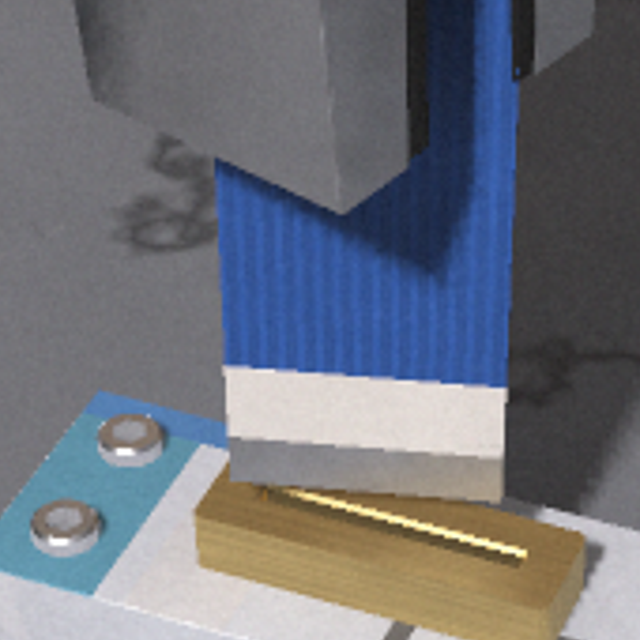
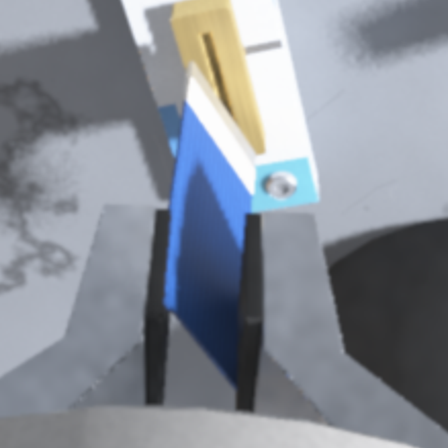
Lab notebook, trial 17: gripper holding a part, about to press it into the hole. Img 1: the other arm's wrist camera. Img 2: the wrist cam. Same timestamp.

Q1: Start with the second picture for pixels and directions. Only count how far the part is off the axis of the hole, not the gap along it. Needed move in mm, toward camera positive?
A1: 1.7 mm

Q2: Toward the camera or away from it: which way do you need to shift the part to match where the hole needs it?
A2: Toward

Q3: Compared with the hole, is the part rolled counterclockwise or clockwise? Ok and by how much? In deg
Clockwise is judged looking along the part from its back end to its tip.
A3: Counterclockwise, 15.9°

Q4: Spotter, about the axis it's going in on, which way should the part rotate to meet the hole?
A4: Clockwise

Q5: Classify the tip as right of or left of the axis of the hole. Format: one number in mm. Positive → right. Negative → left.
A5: 0.4

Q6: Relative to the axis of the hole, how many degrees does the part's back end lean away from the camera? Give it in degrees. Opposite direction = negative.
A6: 0.5

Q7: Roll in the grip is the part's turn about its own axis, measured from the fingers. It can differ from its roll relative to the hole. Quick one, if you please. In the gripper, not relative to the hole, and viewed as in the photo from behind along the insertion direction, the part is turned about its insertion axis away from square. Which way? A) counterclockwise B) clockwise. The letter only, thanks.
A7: A

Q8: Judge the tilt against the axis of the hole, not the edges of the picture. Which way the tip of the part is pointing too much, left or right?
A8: It points too much to the right.

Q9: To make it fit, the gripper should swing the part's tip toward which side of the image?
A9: Left
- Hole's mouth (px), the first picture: (389, 524)
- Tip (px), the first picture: (366, 488)
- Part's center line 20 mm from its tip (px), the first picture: (365, 252)
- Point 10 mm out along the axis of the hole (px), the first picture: (387, 416)
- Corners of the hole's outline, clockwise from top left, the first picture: (266, 484), (522, 553), (516, 565), (258, 496)
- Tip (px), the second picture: (222, 109)
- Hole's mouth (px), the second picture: (220, 89)
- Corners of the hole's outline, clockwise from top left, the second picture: (200, 35), (209, 33), (239, 140), (231, 141)
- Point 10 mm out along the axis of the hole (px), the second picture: (219, 127)
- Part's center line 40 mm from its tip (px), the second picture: (204, 295)
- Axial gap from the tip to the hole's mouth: 2.9 mm
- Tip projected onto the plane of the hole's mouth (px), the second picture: (223, 99)
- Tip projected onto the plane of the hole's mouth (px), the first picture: (367, 518)
